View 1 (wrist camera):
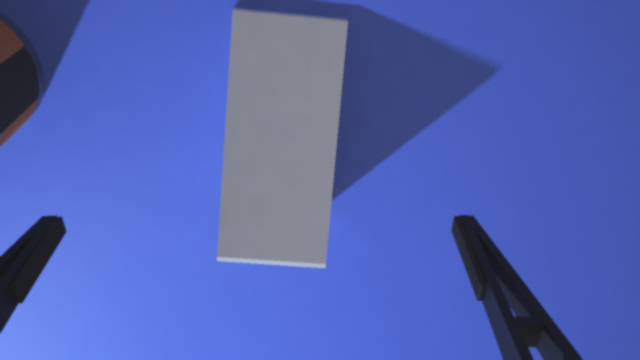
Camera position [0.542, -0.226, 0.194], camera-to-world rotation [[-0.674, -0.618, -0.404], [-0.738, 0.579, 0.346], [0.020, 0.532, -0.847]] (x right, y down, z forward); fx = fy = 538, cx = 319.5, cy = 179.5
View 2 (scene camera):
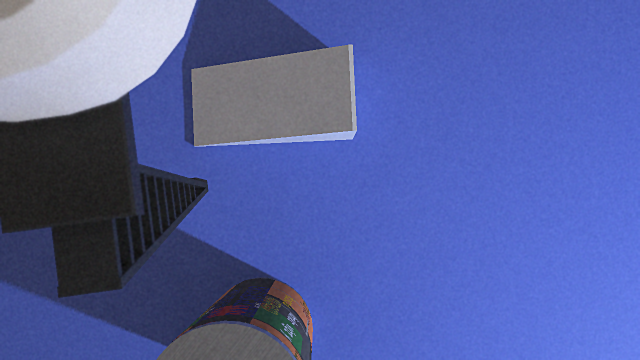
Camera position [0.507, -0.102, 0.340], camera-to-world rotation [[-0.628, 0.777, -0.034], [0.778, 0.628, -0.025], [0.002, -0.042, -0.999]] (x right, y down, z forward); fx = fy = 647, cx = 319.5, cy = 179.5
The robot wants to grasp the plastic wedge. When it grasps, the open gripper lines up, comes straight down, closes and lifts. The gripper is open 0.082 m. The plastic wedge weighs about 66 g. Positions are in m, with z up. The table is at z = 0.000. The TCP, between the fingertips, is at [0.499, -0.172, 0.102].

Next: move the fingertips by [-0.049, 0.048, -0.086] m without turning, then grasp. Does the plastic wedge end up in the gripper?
No

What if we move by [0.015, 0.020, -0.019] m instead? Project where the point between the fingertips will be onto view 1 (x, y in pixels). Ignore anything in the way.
[165, 185]

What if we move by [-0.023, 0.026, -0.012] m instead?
[255, 301]

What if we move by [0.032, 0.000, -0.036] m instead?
[178, 59]

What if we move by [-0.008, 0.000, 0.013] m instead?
[283, 285]

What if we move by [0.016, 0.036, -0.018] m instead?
[117, 222]

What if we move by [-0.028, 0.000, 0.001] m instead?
[347, 297]

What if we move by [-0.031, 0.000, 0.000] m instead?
[353, 299]

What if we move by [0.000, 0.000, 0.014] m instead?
[254, 266]
